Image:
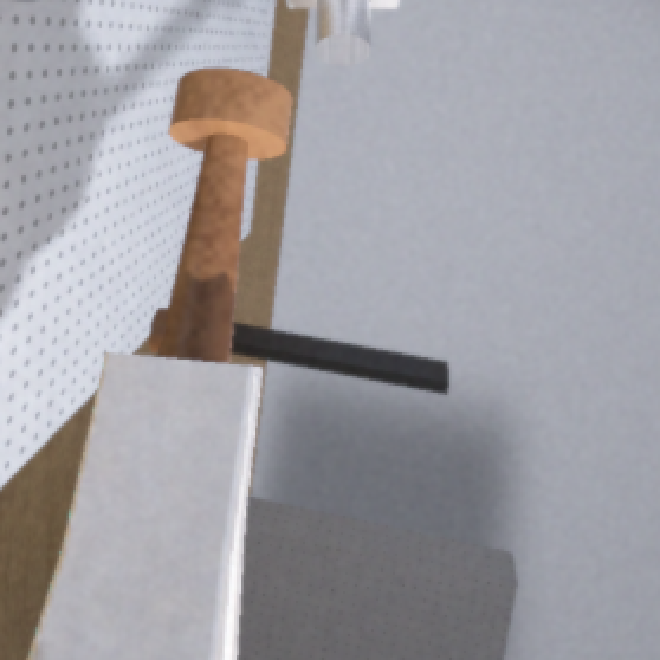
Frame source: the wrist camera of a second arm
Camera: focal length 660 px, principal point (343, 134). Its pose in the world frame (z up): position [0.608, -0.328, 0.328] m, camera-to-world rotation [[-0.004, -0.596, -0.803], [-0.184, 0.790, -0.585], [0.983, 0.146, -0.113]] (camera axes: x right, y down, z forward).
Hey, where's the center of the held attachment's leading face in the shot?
(235, 91)

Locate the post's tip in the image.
(343, 50)

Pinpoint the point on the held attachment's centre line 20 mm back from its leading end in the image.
(216, 216)

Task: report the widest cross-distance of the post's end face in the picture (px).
55

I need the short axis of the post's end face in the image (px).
31

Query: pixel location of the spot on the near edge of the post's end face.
(345, 34)

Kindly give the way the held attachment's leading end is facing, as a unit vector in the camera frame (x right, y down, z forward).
[0.09, -0.93, 0.34]

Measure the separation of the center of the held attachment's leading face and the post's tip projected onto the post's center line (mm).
5.2

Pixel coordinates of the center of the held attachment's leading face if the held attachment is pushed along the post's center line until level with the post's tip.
(238, 63)

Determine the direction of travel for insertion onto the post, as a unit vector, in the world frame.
[0.17, -0.97, -0.18]

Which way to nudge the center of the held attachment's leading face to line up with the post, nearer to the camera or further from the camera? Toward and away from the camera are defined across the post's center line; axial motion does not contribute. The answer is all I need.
Nearer

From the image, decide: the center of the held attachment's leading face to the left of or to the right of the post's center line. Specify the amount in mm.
16.4 mm left

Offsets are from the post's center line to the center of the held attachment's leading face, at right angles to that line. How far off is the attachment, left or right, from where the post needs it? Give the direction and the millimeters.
16.4 mm left

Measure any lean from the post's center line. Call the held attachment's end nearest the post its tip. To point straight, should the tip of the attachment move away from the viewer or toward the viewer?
away

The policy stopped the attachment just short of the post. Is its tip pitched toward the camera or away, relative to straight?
Its tip is pitched toward the camera.

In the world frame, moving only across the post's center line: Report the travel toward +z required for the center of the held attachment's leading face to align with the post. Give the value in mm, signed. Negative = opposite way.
16.6
